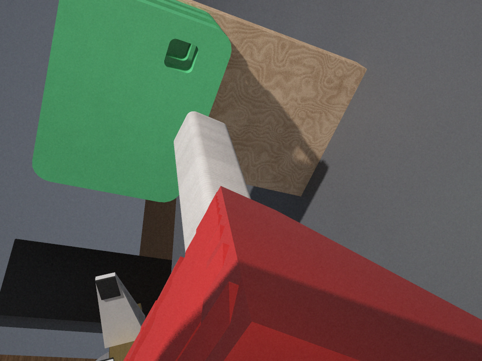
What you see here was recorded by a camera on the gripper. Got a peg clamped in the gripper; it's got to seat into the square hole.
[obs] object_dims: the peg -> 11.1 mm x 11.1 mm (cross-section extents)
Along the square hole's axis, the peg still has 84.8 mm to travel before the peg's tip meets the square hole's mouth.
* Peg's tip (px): (200, 135)
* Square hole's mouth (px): (181, 56)
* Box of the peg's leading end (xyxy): [171, 109, 229, 159]
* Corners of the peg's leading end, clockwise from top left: (189, 109), (229, 125), (210, 159), (171, 145)
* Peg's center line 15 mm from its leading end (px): (207, 167)
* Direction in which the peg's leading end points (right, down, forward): [-0.18, -0.56, 0.81]
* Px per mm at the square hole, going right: 2.3
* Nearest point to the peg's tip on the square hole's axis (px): (213, 147)
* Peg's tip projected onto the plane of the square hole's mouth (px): (173, 47)
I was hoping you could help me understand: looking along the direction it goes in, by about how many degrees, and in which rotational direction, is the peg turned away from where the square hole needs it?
7° clockwise
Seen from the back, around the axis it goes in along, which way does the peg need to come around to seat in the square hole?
Counterclockwise
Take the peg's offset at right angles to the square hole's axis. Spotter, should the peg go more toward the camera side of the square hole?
No
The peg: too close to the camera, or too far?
Too close
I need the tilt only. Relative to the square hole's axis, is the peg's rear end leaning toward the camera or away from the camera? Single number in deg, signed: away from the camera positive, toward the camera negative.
2
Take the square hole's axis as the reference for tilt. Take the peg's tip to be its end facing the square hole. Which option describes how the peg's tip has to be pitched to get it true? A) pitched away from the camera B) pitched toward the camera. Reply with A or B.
A
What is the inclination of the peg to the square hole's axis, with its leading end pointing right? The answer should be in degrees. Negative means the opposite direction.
2
